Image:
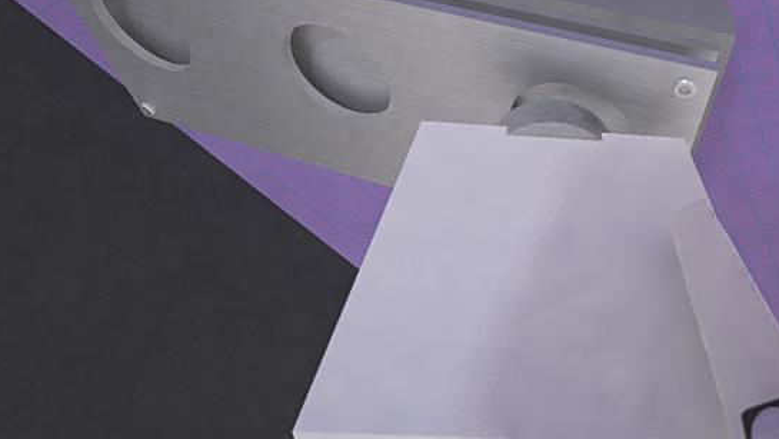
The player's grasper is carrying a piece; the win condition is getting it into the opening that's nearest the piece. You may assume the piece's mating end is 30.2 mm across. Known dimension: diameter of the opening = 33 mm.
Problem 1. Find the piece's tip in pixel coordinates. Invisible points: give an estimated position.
[550, 151]

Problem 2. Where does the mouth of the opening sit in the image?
[569, 134]

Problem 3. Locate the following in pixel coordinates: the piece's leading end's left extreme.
[491, 137]

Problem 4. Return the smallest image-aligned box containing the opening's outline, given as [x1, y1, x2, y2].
[509, 83, 634, 179]

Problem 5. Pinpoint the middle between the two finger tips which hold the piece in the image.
[549, 290]

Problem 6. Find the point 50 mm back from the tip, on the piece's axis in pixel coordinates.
[550, 360]

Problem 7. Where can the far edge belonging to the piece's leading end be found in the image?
[536, 196]

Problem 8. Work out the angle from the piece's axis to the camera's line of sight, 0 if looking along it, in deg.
37°

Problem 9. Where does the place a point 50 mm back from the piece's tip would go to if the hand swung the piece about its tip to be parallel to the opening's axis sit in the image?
[459, 375]

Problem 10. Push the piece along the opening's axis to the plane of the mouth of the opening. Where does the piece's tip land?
[561, 124]

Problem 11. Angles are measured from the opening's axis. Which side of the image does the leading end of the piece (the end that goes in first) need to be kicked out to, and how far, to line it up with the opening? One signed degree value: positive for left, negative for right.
-14°

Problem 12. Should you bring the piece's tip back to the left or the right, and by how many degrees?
The right, 14°

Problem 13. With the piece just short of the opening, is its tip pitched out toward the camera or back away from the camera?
Back away from the camera

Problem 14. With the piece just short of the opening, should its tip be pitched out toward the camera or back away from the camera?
Out toward the camera

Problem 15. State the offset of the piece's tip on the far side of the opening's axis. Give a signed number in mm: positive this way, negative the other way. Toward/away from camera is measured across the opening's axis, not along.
-2.2

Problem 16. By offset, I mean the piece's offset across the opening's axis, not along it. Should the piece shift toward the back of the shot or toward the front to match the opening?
Toward the back

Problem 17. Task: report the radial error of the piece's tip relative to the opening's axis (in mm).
3.7 mm
